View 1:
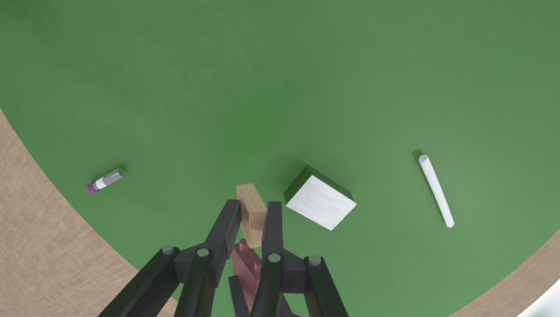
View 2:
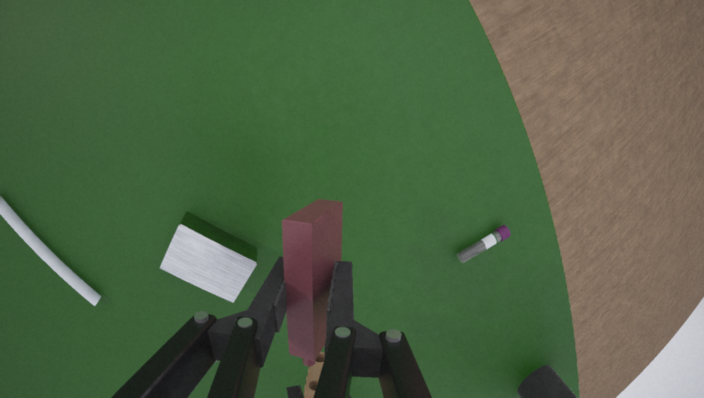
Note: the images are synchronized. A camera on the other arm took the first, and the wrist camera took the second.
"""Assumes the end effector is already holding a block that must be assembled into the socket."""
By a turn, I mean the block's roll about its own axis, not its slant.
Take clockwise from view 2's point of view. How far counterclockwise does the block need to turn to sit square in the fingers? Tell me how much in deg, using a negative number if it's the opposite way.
15
